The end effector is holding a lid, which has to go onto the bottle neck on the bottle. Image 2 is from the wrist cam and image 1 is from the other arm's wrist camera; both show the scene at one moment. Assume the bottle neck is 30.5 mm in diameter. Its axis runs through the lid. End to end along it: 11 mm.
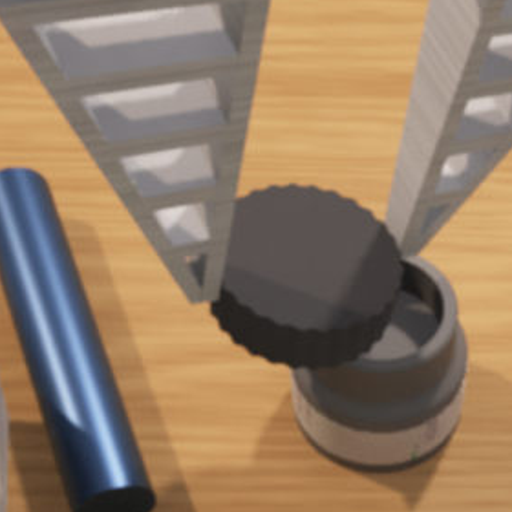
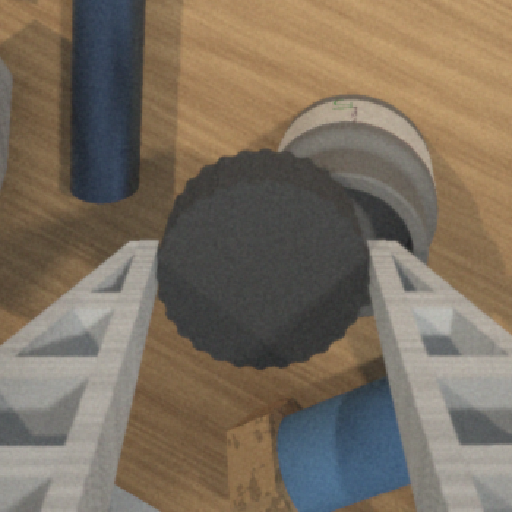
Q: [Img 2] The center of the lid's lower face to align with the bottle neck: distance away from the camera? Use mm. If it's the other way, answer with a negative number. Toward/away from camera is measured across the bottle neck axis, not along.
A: 1.9
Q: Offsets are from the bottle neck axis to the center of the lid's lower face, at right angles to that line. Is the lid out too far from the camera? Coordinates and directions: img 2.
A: No
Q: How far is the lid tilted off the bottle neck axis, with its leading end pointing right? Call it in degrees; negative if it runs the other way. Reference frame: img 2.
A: -10
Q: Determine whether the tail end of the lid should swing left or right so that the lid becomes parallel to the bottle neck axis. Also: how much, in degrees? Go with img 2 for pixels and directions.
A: 10° left
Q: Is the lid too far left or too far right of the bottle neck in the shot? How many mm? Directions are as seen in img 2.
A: Left, 15.3 mm
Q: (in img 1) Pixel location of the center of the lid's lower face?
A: (299, 295)
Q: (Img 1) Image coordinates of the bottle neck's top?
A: (380, 306)
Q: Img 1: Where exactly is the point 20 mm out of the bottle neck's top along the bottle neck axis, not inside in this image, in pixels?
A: (381, 237)
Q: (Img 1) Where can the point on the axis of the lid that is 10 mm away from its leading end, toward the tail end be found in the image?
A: (306, 258)
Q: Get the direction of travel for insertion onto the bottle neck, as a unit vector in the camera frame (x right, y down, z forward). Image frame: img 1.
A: [-0.04, 0.47, 0.88]
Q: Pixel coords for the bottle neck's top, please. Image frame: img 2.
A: (345, 248)
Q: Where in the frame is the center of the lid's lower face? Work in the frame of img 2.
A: (263, 237)
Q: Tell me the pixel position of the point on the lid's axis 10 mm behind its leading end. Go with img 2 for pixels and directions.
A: (263, 274)
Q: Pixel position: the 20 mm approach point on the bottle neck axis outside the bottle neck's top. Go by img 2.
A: (338, 324)
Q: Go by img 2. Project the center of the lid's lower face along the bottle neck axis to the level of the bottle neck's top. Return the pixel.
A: (268, 219)
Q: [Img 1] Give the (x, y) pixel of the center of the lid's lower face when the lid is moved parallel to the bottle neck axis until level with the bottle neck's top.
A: (300, 315)
